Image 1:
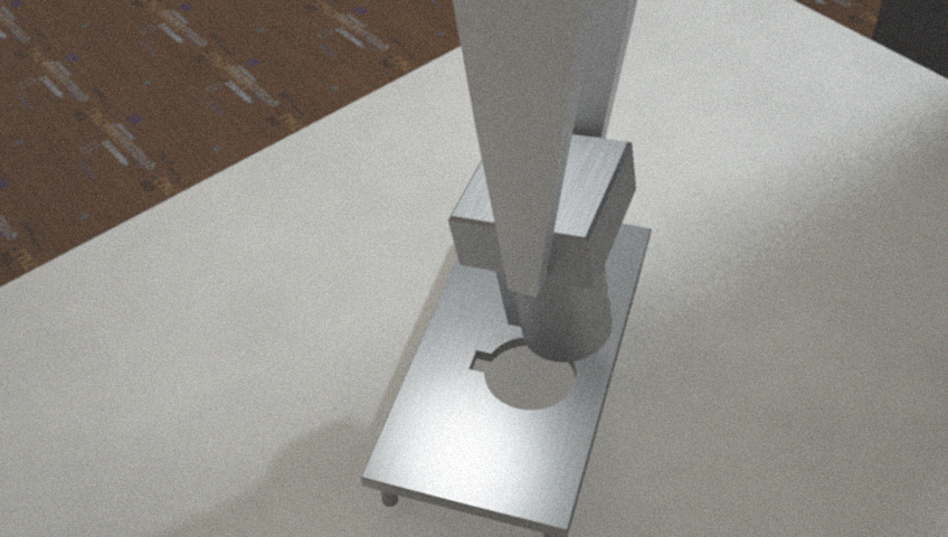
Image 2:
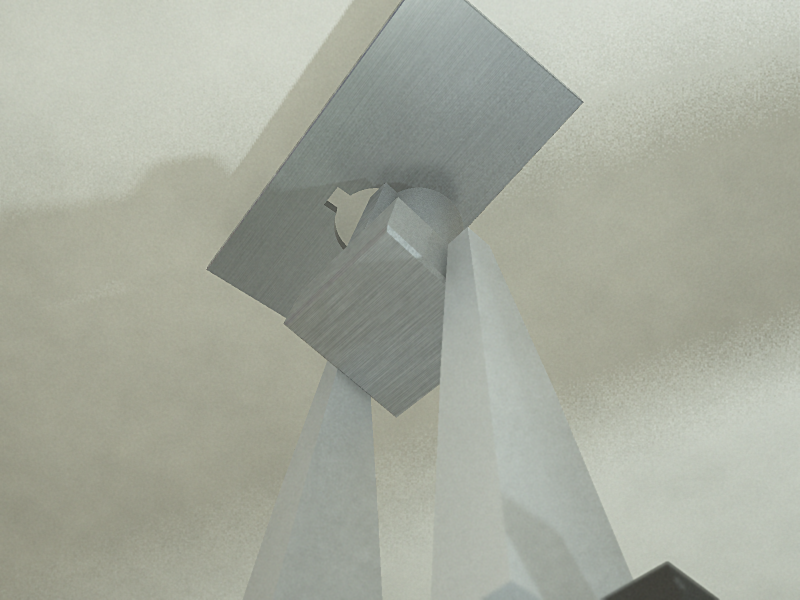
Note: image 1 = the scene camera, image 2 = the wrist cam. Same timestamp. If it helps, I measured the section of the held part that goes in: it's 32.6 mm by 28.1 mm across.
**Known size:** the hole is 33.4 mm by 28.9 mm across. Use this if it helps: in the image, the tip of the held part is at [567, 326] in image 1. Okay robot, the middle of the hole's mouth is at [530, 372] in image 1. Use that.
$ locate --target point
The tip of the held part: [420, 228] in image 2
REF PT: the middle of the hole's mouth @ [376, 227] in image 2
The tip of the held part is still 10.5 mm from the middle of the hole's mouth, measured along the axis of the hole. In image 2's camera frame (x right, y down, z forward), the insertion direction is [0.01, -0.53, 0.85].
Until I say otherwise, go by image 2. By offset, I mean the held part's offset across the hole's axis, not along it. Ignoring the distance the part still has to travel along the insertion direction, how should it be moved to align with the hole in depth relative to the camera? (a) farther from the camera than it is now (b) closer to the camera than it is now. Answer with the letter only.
a
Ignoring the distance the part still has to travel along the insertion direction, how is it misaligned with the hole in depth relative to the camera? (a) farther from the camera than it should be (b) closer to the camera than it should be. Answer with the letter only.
b
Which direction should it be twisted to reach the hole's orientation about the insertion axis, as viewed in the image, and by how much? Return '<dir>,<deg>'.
counterclockwise,5
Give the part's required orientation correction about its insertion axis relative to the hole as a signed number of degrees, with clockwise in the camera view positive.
-5°
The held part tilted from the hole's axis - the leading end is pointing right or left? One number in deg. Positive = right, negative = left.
8
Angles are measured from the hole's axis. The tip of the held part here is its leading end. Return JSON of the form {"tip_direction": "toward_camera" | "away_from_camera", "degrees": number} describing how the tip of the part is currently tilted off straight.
{"tip_direction": "away_from_camera", "degrees": 3}
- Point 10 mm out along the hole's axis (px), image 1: [530, 352]
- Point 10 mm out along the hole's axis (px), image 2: [375, 241]
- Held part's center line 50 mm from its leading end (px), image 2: [398, 304]
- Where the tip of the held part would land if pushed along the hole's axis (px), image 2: [419, 214]
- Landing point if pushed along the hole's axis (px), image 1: [566, 347]
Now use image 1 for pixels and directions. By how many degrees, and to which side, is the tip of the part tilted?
8° to the right
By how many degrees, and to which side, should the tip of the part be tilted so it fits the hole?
8° to the left
